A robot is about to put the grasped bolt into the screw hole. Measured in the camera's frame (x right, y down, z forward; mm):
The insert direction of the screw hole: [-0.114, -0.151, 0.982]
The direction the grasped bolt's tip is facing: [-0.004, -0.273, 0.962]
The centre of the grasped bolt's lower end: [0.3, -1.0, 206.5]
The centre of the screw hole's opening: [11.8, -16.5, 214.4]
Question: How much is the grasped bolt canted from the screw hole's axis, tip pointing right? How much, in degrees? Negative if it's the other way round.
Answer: 6

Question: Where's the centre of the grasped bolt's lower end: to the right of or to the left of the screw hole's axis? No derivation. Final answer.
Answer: left

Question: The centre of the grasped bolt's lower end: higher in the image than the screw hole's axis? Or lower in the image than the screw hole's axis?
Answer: lower

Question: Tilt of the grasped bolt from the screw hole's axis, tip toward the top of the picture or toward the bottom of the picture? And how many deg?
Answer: 7 degrees up
